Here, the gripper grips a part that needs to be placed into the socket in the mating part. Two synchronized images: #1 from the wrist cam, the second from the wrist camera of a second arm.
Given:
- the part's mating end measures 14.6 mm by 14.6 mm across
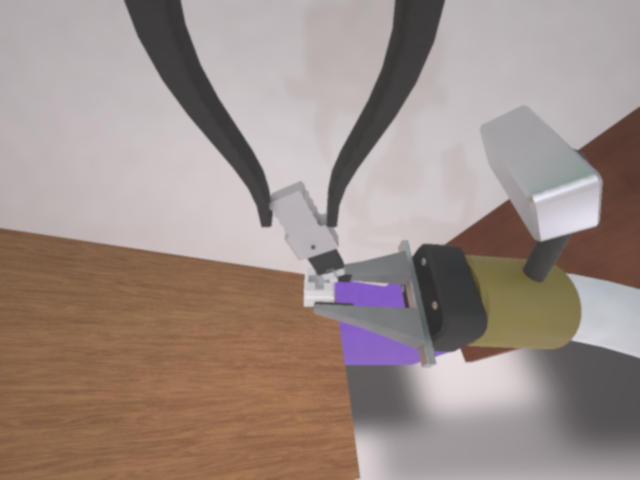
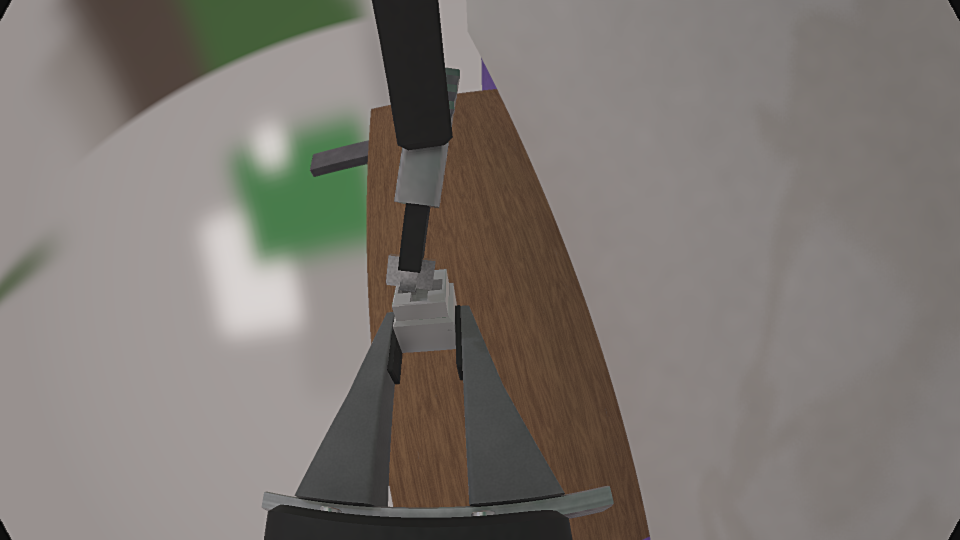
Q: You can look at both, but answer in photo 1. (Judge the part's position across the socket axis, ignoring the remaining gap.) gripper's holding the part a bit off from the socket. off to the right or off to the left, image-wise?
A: to the right

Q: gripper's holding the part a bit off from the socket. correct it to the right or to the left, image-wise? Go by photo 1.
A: to the left

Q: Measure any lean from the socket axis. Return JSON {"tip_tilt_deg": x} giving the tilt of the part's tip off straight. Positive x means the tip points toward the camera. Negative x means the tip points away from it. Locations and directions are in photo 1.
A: {"tip_tilt_deg": 13}

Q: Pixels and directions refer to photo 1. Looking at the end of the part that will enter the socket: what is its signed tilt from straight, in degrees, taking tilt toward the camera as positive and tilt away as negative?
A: 13°

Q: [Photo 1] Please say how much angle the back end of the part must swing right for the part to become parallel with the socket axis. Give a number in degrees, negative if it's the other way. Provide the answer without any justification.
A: +28

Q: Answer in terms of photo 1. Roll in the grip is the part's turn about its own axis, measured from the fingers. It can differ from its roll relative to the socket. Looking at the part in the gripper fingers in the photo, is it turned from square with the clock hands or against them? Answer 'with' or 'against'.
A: with

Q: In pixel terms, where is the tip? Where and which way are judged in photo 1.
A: (334, 274)

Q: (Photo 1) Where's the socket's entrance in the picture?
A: (319, 278)

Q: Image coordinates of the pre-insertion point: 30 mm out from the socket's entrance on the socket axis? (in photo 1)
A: (320, 254)

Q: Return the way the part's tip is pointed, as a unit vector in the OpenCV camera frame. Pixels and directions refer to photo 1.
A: [0.42, 0.72, 0.55]

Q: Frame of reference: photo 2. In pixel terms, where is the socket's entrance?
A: (420, 286)

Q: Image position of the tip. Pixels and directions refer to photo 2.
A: (409, 285)

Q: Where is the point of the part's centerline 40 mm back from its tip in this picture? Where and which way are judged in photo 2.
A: (426, 158)

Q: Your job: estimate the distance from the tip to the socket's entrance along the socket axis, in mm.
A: 8.3 mm

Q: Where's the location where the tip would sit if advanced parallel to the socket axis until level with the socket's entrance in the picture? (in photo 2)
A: (414, 305)

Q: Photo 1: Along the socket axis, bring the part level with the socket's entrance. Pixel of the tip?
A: (333, 280)

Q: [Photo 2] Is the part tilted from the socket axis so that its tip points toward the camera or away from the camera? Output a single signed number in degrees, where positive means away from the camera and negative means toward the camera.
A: -24

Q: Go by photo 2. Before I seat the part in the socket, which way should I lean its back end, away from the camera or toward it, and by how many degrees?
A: Toward the camera, by 24 degrees.

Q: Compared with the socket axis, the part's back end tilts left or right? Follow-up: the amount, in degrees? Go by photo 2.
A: Right, 20°

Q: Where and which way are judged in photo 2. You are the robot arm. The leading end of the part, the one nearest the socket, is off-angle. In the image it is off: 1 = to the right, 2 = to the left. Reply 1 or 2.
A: 2
